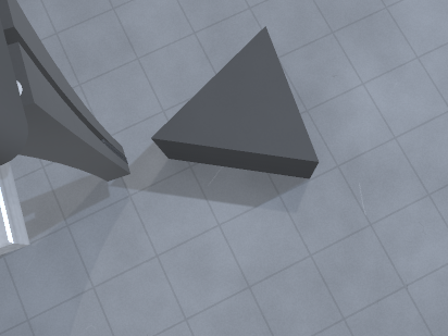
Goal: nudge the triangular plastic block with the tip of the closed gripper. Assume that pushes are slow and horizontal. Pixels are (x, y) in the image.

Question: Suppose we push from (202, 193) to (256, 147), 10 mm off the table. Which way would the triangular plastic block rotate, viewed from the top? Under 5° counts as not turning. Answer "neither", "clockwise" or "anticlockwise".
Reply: anticlockwise
